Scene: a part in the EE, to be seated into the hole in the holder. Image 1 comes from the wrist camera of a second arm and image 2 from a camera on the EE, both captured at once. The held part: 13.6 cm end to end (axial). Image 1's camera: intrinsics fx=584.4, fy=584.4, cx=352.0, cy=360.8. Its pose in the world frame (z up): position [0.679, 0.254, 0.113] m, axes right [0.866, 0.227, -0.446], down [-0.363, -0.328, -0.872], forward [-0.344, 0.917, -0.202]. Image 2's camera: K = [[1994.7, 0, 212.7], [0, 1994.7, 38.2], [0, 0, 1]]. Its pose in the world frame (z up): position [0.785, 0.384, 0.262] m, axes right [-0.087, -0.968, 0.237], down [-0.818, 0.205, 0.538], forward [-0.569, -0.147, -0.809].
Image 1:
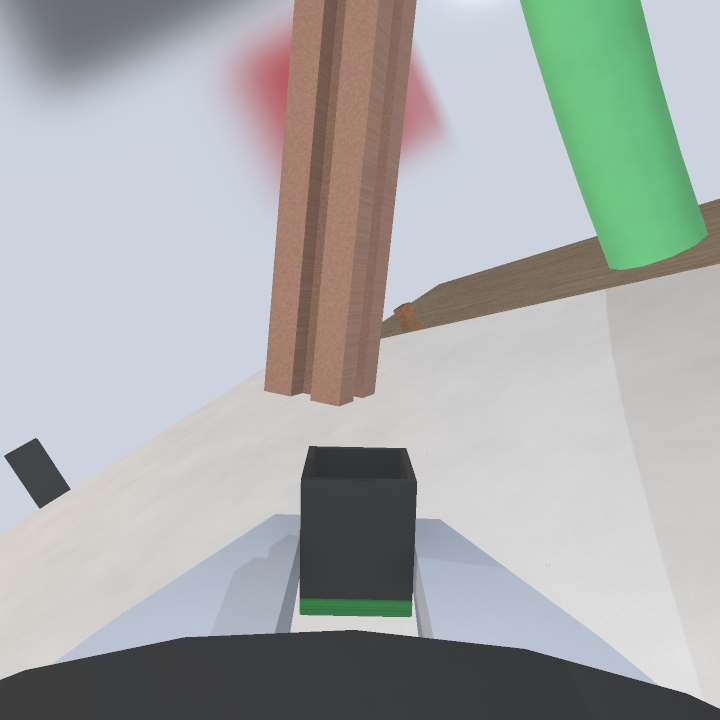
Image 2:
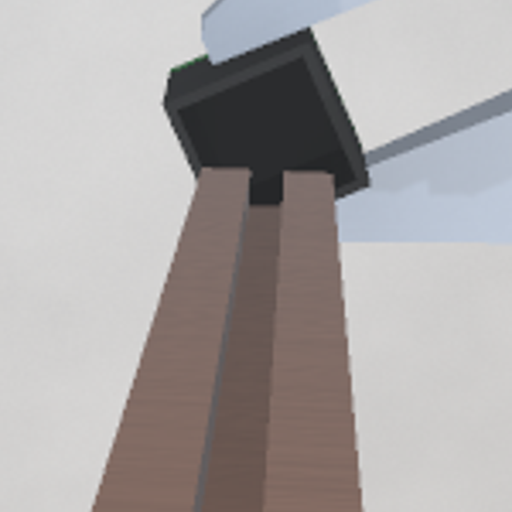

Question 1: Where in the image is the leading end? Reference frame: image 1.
(321, 392)
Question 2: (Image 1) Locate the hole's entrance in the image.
(358, 462)
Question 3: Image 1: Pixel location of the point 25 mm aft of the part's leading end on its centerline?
(333, 254)
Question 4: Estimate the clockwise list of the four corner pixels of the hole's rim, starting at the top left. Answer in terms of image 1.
(315, 448), (400, 450), (408, 479), (309, 477)
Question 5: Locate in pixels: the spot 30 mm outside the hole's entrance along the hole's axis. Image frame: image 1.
(362, 295)
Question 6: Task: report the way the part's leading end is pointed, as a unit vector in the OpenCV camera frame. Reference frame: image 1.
[-0.10, 0.98, 0.15]
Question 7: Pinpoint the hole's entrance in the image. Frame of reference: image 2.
(267, 145)
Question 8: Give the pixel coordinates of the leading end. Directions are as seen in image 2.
(264, 234)
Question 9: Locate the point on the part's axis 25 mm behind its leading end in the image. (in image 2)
(259, 281)
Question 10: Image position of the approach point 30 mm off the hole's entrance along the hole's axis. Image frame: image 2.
(268, 206)
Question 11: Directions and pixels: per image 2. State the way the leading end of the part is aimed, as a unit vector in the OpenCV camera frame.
[0.05, -0.09, 0.99]
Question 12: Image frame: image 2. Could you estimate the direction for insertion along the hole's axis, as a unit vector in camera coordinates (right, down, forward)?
[0.02, -0.16, 0.99]
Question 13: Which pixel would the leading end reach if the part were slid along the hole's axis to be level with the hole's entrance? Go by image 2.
(264, 208)
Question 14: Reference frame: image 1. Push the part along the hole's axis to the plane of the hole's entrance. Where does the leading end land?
(320, 455)
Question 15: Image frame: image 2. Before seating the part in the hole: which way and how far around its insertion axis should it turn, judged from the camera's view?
counterclockwise 26°
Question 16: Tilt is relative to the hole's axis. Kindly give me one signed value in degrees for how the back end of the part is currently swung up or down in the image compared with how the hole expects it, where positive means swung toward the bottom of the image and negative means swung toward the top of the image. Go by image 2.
-4°
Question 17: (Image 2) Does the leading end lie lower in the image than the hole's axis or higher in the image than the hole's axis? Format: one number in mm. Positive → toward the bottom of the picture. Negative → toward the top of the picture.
8
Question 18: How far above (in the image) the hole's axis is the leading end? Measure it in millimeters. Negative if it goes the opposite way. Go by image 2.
-8
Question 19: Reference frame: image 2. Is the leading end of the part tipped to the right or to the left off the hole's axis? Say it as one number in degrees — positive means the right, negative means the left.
1
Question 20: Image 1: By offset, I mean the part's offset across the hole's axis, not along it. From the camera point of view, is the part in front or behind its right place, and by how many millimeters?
Behind, 4 mm
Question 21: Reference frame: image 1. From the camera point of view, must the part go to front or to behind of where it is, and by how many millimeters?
To front, 4 mm
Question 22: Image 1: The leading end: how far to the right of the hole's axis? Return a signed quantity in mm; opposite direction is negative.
-7
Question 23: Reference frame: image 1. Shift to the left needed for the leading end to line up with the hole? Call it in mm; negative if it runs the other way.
-7
